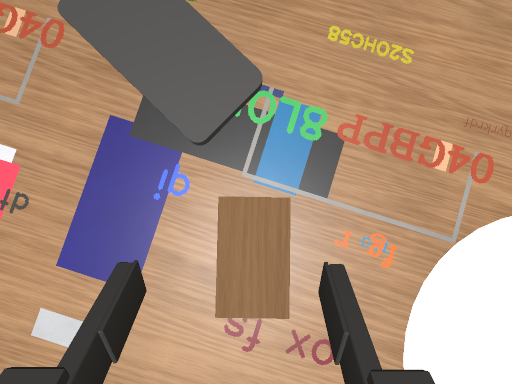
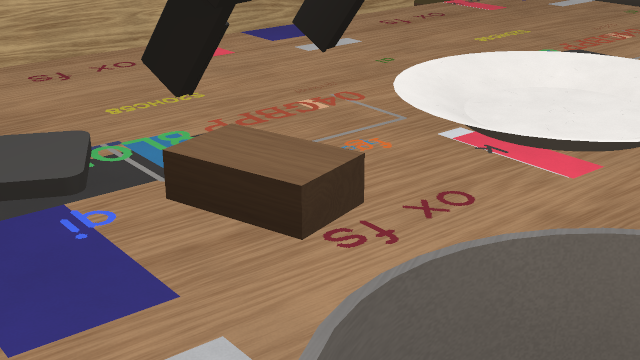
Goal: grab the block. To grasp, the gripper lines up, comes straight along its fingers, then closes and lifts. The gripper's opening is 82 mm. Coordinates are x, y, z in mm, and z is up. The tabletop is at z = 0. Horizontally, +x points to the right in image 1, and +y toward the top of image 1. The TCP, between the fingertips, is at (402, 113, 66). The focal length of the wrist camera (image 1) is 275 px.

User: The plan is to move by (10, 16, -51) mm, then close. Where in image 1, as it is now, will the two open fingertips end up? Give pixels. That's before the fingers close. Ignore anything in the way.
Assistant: (190, 232) and (316, 233)

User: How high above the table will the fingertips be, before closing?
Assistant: 16 mm

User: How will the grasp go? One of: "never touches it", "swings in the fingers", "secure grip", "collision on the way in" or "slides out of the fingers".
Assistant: secure grip
